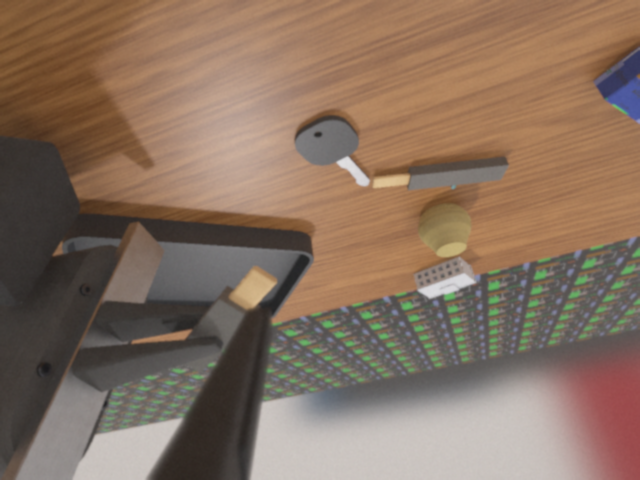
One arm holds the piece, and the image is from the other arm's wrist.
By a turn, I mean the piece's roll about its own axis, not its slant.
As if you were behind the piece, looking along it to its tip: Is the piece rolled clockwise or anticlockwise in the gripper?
anticlockwise
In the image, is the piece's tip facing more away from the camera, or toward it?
toward
